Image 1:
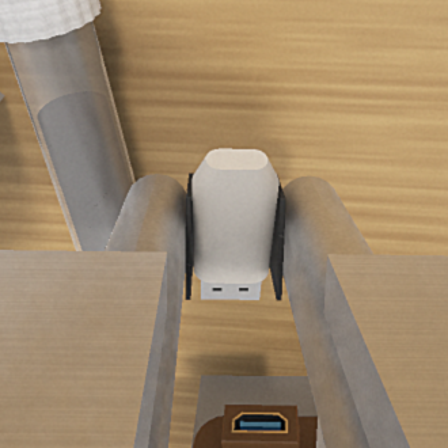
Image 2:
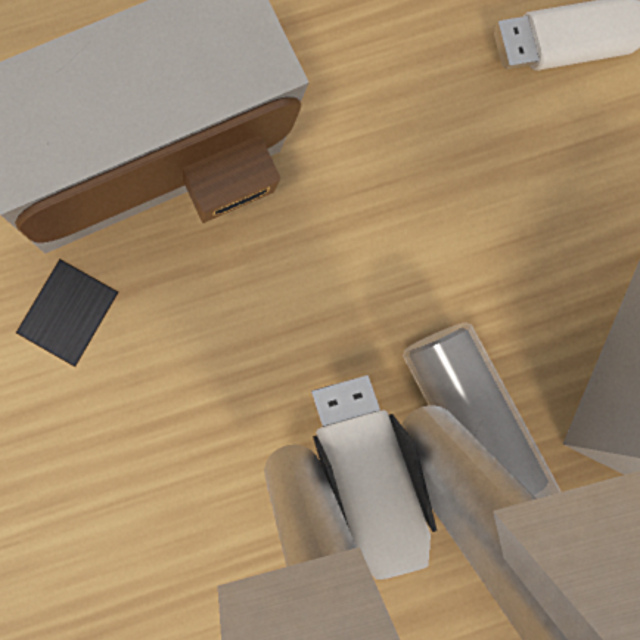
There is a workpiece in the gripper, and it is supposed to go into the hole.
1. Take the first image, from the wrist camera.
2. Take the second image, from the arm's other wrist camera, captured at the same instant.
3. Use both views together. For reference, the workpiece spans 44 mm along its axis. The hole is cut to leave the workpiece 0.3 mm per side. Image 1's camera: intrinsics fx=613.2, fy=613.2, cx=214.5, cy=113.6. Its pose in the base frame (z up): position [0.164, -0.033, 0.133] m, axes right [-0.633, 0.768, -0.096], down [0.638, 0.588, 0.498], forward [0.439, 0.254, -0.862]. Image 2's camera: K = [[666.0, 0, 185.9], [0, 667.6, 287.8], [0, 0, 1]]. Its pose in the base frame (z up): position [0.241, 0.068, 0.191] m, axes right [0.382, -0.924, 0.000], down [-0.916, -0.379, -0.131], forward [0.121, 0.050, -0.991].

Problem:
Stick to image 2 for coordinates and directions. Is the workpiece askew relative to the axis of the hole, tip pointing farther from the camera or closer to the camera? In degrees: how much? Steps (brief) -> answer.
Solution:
If it were straight, the workpiece would be seen about 96° from end-on
It's seen about 85° from end-on
Its rear end leans 96 - 85 = 11° closer to the camera, so its tip points farther from the camera
=> 11 degrees farther
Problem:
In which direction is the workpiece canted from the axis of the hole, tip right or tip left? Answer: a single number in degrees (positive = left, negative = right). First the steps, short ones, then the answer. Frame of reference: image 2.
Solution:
Tip at (338, 383)
30 mm back along its center line: (380, 508)
If it were straight, that would be at (393, 499)
The difference has a component of 15.2 px left
At about 4.29 px/mm, that's 15.2 / 4.29 = 3.5 mm
Its rear end leans asin(3.5 / 30) = 7° that way, so its tip points right
=> -7
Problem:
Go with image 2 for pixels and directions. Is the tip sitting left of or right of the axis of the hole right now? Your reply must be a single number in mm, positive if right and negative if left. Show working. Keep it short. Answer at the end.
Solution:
Tip at (338, 383), hole at (240, 202)
Gap along the axis ≈ 51.0 mm
Pushed straight in, it lands at (251, 197)
Its miss has a component of 11.5 px right
Scale that way ≈ 3.98 px/mm
Offset = 11.5 / 3.98 = 2.9 mm
=> +2.9
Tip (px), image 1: (229, 292)
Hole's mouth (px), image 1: (259, 422)
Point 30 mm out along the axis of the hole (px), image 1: (249, 350)
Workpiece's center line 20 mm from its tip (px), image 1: (232, 238)
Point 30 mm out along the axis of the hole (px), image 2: (291, 310)
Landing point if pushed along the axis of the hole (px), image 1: (249, 423)
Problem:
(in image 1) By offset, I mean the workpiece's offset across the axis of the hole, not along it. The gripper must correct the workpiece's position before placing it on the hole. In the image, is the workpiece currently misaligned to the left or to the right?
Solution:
To the left
